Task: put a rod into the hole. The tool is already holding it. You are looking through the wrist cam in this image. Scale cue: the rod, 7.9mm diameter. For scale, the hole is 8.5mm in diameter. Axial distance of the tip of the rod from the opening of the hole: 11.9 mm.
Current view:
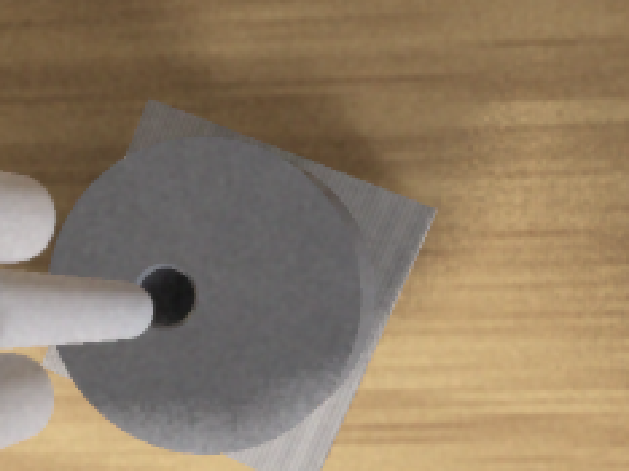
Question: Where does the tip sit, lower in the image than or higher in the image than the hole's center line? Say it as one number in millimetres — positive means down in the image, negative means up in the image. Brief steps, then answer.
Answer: Tip at [124, 310], hole at [164, 296]
Gap along the axis ≈ 11.9 mm
Pushed straight in, it lands at [147, 307]
Its miss has a component of 10.7 px down in the image
Scale that way ≈ 6.82 px/mm
Offset = 10.7 / 6.82 = 1.6 mm
Answer: 1.6
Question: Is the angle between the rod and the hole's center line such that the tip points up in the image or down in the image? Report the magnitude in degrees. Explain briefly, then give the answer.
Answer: Tip at [124, 310]
30 mm back along its center line: [59, 309]
If it were straight, that would be at [51, 320]
The difference has a component of 11.2 px up in the image
At about 8.71 px/mm, that's 11.2 / 8.71 = 1.3 mm
Its rear end leans asin(1.3 / 30) = 2° that way, so its tip points down in the image
Answer: 2° down
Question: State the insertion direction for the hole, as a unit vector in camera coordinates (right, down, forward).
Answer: [0.37, -0.01, 0.93]
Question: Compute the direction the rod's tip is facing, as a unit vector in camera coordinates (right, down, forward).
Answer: [0.34, 0.04, 0.94]
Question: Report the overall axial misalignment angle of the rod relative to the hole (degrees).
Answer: 3
